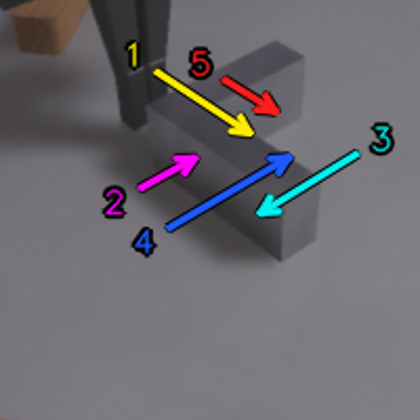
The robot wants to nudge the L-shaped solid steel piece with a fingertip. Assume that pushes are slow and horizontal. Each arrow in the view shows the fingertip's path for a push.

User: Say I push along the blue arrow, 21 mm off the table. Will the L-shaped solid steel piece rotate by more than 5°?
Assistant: Yes
